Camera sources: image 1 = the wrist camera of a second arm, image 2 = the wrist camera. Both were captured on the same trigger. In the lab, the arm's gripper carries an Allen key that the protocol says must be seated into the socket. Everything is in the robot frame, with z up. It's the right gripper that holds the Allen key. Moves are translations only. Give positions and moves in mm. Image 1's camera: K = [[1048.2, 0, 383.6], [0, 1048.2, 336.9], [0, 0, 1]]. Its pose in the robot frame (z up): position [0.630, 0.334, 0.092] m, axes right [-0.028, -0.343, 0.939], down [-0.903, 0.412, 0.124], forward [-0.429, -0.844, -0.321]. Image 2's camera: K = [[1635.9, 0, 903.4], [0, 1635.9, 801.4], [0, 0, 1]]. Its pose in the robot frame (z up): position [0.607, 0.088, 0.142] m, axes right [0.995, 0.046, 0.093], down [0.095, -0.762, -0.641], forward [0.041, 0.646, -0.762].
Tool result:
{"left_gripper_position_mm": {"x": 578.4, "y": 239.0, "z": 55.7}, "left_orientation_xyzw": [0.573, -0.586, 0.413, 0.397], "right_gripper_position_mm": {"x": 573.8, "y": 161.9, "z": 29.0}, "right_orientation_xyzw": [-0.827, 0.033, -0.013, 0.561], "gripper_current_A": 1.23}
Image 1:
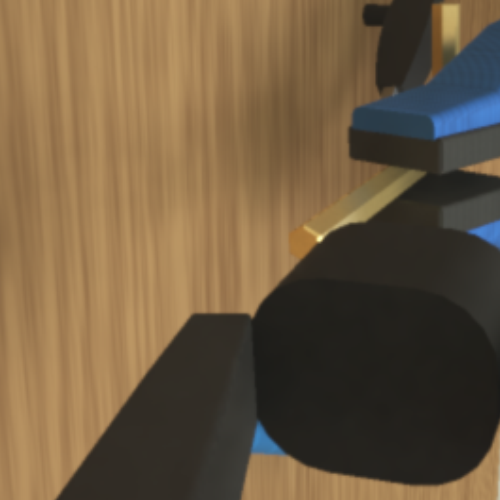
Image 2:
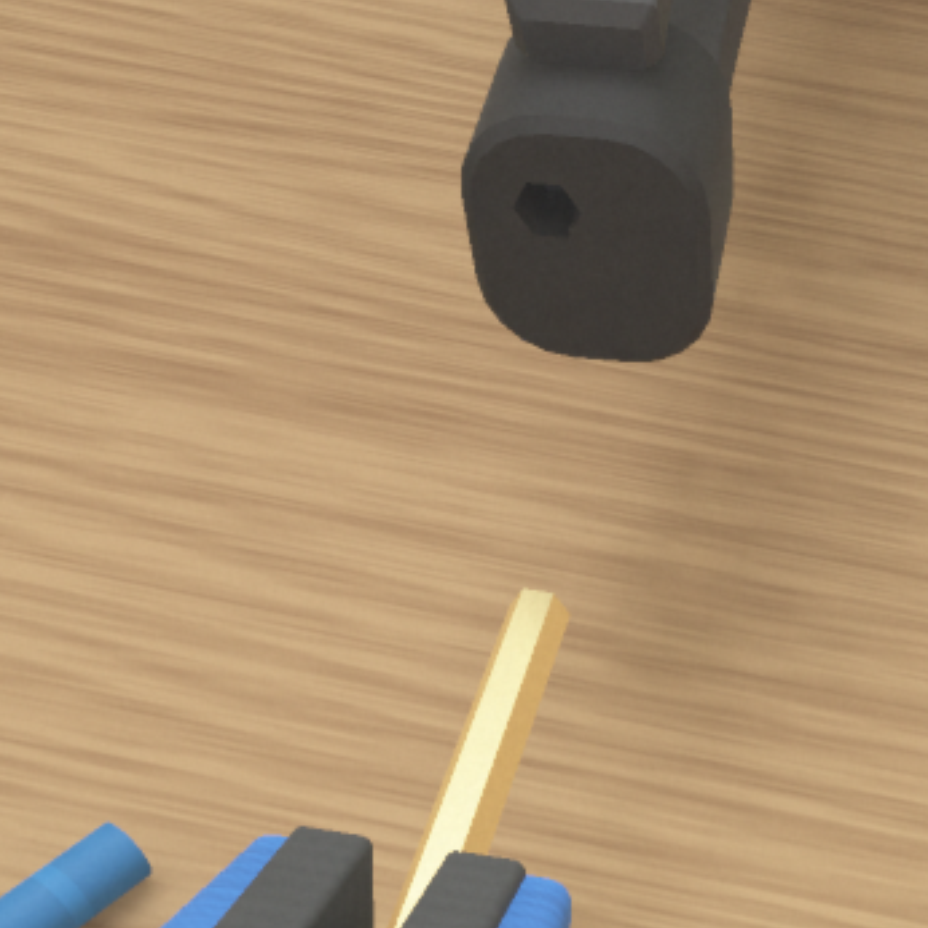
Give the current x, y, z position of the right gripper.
{"x": 573.8, "y": 161.9, "z": 29.0}
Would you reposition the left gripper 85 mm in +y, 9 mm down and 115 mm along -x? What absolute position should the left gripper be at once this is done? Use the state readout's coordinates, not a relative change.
{"x": 463.4, "y": 324.0, "z": 46.7}
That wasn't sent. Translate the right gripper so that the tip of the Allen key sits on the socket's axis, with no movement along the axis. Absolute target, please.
{"x": 572.3, "y": 159.8, "z": 56.0}
